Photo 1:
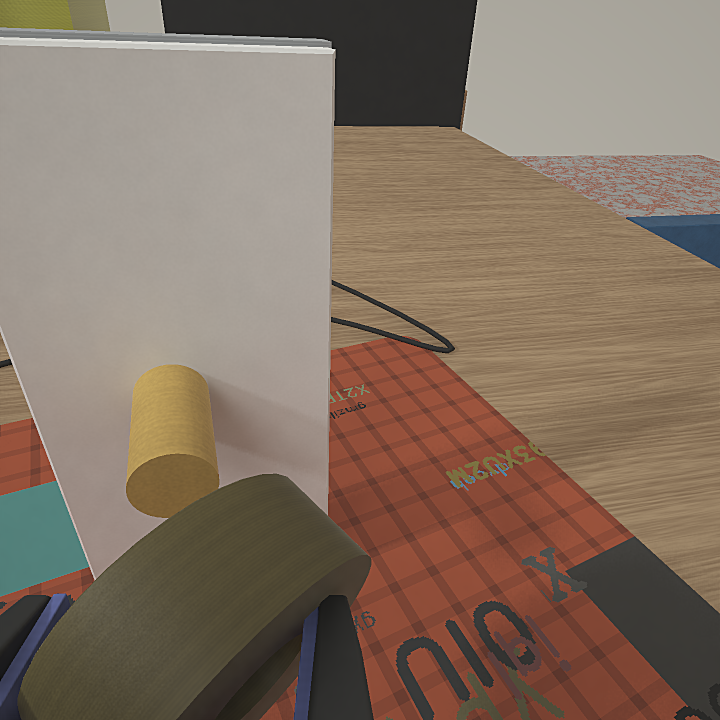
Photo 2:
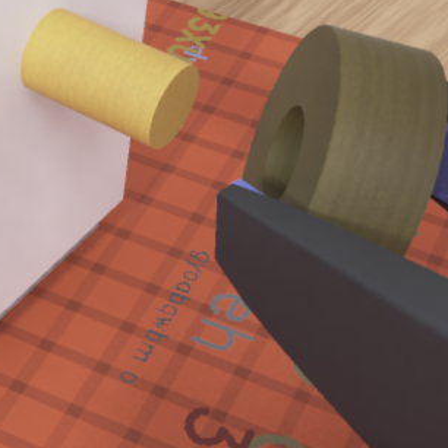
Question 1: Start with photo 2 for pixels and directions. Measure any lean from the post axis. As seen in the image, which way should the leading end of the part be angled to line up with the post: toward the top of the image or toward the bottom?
top
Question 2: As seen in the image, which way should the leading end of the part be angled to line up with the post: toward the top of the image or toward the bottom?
top
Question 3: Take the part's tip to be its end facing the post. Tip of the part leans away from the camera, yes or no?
No
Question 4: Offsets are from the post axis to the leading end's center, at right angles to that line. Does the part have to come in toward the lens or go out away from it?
in
